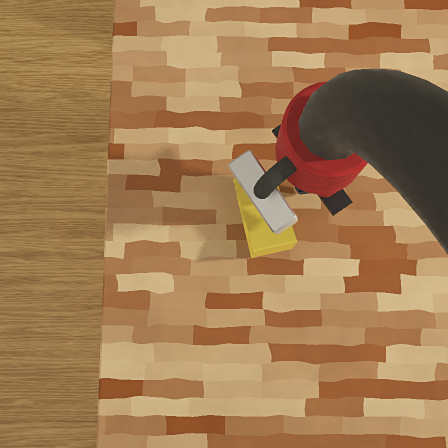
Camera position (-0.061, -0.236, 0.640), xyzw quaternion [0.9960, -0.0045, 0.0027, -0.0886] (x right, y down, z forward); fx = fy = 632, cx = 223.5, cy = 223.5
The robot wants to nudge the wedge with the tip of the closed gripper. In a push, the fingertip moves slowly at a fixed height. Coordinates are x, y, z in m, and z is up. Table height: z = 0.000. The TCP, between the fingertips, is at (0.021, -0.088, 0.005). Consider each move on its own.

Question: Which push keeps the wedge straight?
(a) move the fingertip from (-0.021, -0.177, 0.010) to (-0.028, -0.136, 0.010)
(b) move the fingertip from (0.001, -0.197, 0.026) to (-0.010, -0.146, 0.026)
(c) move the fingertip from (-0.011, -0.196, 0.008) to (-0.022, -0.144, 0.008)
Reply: (b)

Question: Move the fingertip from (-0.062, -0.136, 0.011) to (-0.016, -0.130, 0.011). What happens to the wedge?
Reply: It slides, and turns counterclockwise by about 25° (seen from above).

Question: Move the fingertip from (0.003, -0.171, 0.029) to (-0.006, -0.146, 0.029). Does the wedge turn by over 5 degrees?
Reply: No

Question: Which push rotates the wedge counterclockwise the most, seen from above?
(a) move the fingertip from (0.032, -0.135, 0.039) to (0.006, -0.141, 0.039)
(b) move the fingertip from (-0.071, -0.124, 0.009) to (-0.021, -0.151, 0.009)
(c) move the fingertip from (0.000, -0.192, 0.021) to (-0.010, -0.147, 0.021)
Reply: (b)
